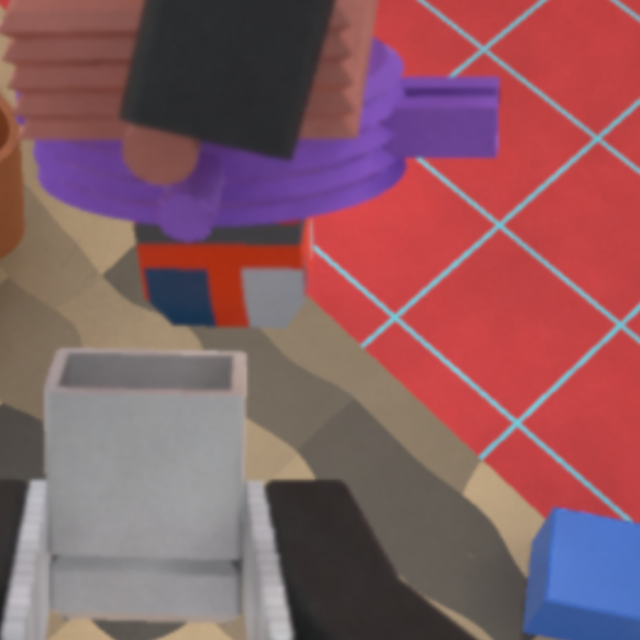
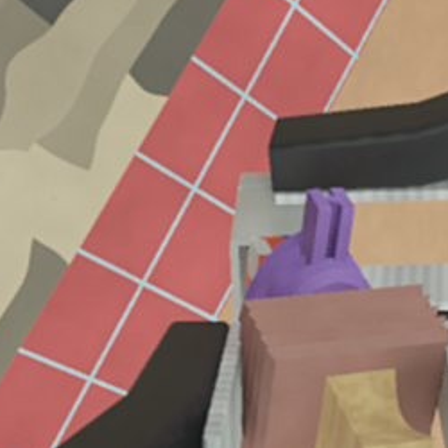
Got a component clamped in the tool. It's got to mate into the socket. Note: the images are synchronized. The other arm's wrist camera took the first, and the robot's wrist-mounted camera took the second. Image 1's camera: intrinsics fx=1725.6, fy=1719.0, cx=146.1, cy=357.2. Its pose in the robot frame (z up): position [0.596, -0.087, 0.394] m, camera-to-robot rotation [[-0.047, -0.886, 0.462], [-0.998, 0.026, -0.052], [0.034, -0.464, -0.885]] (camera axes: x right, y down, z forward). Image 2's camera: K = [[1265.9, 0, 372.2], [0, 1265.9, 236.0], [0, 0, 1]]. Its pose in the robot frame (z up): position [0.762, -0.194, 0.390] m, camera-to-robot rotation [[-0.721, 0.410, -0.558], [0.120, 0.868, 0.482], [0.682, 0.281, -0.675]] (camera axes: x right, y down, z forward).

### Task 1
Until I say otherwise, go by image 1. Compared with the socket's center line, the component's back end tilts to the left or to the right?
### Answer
left

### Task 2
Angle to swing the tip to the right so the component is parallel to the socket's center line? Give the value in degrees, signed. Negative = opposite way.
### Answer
-6

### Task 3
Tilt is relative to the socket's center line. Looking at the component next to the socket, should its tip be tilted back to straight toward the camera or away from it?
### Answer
Its tip should be tilted back toward the camera.

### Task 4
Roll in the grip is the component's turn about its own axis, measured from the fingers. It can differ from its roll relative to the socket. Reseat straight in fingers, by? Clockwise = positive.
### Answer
-8°

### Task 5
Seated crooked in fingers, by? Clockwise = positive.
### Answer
+8°

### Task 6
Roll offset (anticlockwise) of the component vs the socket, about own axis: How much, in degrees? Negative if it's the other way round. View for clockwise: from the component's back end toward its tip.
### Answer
-7

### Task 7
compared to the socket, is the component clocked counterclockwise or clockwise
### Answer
clockwise
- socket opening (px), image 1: (147, 371)
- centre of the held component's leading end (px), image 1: (233, 307)
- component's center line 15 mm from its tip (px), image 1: (218, 171)
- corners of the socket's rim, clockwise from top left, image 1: (68, 352), (233, 355), (231, 391), (57, 387)
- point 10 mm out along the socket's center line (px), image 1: (146, 268)
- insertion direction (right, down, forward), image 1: [0.01, 0.94, 0.35]
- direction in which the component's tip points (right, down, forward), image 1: [0.12, 0.77, 0.63]
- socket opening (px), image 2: (270, 290)
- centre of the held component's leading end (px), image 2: (265, 266)
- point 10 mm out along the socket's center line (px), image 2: (267, 326)
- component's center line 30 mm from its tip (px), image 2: (333, 395)
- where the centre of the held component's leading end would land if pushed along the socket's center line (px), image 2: (267, 245)
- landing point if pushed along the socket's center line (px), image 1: (233, 371)

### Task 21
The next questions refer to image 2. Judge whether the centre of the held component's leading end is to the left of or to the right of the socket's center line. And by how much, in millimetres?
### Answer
left, 1.1 mm

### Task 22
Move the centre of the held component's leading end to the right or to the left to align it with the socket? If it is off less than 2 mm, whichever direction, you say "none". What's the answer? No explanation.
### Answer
none
